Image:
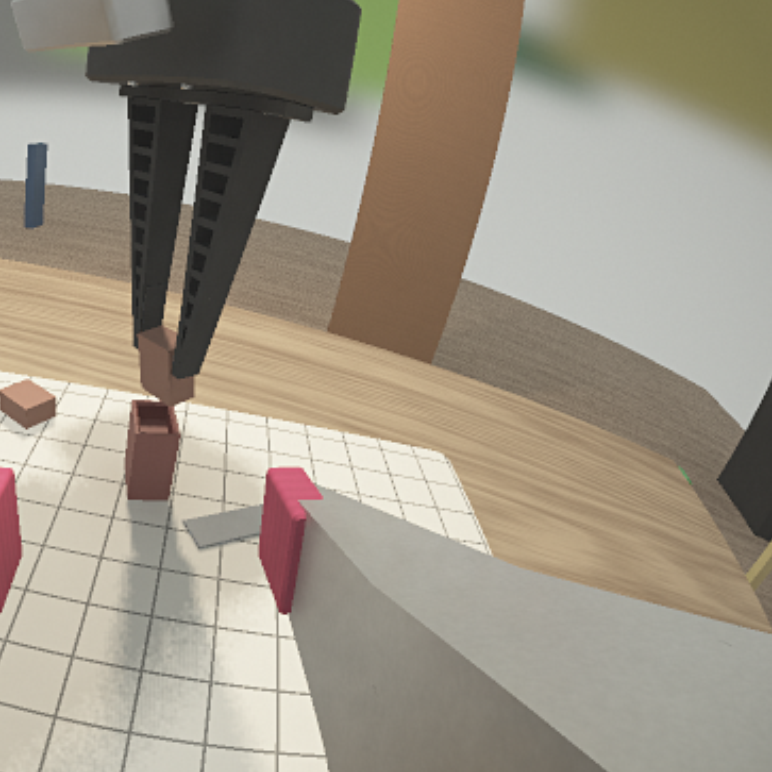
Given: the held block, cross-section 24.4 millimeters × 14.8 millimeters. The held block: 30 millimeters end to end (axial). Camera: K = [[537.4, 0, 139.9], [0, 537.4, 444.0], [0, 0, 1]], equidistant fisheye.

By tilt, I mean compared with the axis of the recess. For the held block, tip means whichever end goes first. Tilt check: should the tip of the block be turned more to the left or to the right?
left

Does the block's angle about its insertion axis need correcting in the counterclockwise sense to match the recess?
No.

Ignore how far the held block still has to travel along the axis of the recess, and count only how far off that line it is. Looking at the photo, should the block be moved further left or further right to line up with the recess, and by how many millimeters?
Further left, 4.2 mm

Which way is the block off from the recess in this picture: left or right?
right

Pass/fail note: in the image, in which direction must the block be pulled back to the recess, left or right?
Left
